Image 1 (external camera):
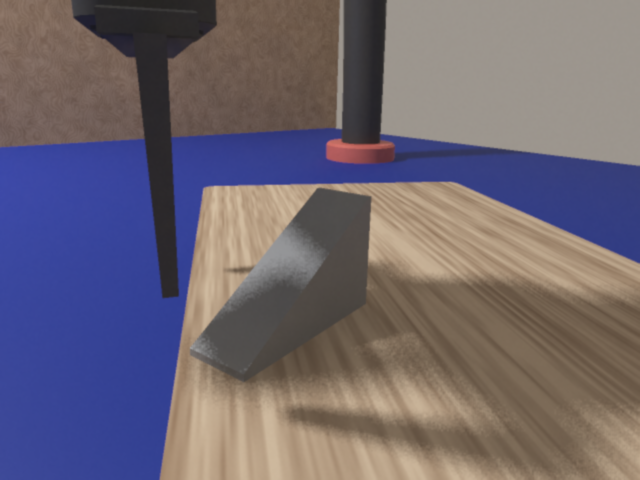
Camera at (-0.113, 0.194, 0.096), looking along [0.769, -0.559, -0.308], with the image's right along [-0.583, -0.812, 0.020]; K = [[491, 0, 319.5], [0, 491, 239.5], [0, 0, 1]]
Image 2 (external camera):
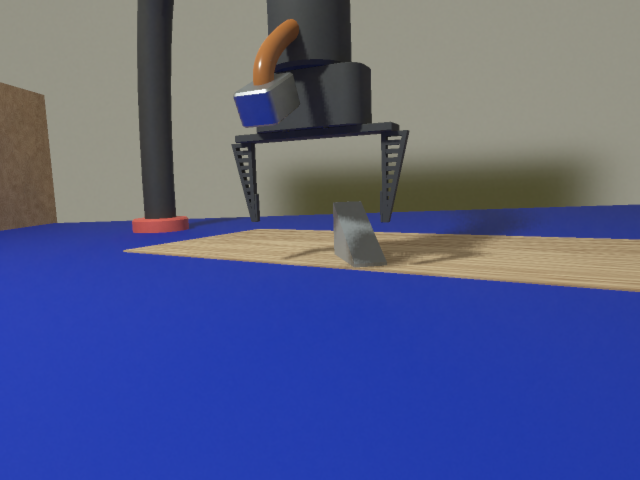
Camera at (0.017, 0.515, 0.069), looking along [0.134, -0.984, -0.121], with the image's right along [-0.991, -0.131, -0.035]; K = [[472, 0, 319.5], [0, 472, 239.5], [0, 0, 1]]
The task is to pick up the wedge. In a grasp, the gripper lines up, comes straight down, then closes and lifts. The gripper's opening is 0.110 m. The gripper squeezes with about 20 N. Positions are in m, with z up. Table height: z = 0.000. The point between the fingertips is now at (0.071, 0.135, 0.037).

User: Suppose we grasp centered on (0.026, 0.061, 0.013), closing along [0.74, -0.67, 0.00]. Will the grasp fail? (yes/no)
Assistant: yes
